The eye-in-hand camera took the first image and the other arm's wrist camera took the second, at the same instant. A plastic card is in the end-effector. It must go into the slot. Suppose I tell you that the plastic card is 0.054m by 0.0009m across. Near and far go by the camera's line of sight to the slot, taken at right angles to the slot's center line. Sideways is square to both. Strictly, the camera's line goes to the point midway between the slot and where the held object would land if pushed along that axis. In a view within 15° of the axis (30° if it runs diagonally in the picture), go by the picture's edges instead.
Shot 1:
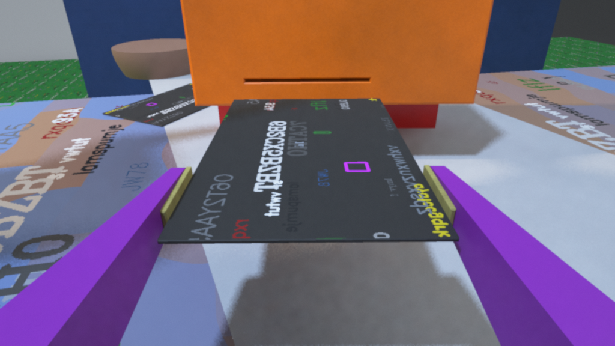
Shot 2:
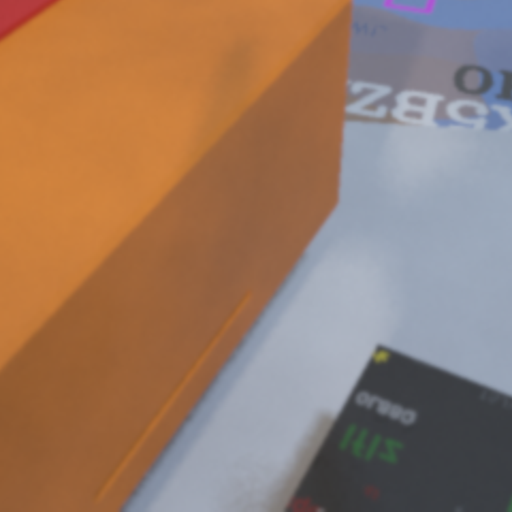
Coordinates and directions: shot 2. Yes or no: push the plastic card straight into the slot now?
Yes. It's lined up and straight, so guide it straight in.
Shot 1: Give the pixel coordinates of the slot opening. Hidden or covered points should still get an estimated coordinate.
[307, 80]
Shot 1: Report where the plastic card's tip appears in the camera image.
[307, 99]
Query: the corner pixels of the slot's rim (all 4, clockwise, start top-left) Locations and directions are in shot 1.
[246, 79], [368, 78], [368, 81], [246, 82]
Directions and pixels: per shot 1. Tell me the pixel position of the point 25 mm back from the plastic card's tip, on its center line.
[307, 123]
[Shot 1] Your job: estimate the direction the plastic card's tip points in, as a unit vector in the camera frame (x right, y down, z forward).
[0.00, -0.46, 0.89]
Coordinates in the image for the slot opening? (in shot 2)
[181, 385]
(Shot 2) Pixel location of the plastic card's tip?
[319, 447]
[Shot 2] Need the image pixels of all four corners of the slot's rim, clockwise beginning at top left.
[248, 292], [248, 298], [98, 499], [98, 492]
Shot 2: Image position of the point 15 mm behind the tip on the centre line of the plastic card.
[399, 482]
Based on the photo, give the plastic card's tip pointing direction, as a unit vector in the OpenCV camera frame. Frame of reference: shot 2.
[-0.89, -0.24, 0.38]
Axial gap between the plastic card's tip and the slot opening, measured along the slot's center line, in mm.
28.8 mm
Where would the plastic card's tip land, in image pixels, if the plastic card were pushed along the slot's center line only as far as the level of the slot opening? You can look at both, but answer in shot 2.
[180, 385]
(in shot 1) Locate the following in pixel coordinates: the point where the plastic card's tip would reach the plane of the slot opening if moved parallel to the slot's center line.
[306, 80]
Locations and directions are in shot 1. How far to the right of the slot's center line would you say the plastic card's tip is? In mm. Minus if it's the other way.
-0.2
